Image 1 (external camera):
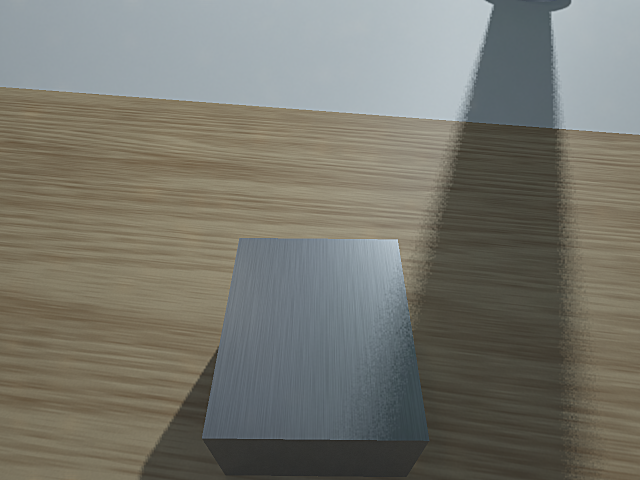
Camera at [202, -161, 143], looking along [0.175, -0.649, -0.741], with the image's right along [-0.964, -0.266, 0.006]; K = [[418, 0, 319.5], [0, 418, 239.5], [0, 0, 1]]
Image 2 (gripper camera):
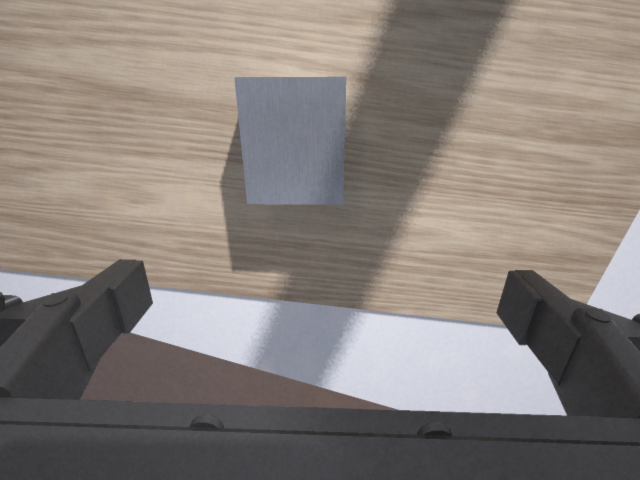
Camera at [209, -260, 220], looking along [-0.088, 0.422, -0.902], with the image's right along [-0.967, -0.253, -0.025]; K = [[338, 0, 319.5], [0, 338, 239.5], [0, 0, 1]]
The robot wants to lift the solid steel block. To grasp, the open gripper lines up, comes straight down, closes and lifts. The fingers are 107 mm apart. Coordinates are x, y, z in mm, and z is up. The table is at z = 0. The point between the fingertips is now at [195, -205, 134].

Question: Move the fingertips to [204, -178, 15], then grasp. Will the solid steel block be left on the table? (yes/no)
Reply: yes
